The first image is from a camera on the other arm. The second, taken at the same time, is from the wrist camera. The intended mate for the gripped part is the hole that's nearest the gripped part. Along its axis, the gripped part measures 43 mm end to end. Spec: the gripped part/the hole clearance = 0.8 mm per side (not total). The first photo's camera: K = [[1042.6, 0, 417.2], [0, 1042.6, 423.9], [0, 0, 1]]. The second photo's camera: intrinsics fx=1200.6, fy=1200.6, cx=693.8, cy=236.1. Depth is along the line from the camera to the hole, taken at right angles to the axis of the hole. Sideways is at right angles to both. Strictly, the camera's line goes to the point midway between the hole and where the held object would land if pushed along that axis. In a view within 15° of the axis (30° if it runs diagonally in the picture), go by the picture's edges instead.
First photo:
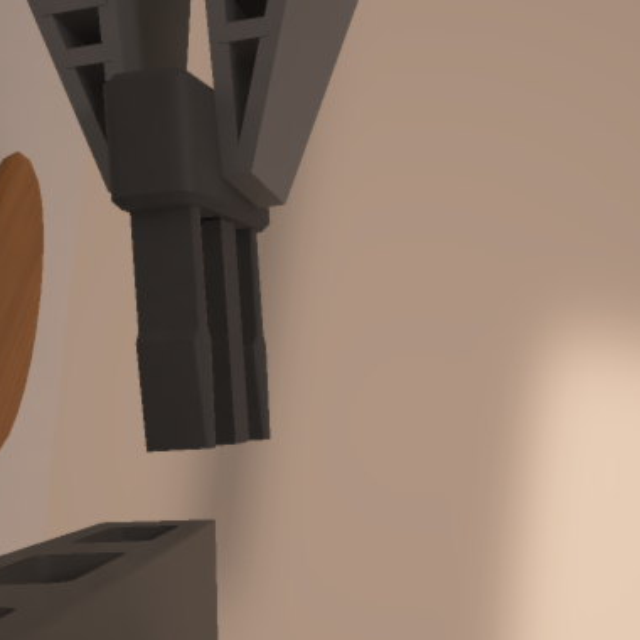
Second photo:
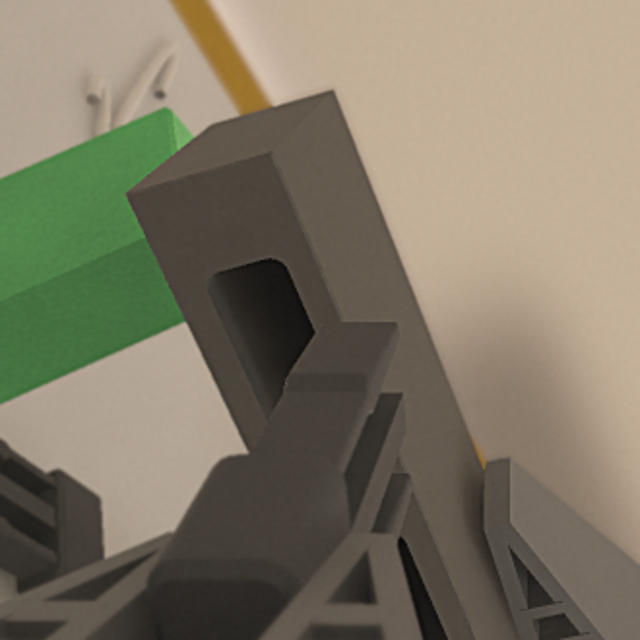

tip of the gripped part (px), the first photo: (212, 445)
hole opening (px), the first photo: (129, 533)
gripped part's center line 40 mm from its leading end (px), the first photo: (190, 122)
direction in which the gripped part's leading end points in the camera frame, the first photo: [0.06, 1.00, 0.03]
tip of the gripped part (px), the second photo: (368, 409)
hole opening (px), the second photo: (284, 362)
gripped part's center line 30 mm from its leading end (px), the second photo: (288, 599)
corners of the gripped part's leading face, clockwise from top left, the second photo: (321, 321), (398, 322), (412, 491), (340, 491)
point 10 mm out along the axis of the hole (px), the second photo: (259, 404)
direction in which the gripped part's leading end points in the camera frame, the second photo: [-0.03, -0.40, 0.92]
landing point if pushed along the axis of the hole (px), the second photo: (387, 363)
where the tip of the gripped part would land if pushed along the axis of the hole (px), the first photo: (214, 533)
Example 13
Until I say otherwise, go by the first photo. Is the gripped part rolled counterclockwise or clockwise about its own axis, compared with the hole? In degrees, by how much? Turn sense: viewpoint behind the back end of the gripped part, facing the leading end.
clockwise, 17°
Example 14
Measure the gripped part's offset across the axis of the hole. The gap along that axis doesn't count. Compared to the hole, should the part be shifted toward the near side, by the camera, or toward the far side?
Toward the far side, 5 mm.
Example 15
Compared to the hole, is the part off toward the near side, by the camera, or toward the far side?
Toward the near side, 5 mm.
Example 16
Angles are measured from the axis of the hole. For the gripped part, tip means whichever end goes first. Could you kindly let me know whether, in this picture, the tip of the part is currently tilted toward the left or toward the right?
The tip is tilted toward the right.
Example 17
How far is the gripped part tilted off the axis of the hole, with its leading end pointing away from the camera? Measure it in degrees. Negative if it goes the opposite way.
2
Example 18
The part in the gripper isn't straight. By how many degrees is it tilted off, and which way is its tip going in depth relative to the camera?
2°, tip away from the camera
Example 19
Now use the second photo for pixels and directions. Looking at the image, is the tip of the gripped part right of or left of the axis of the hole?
right
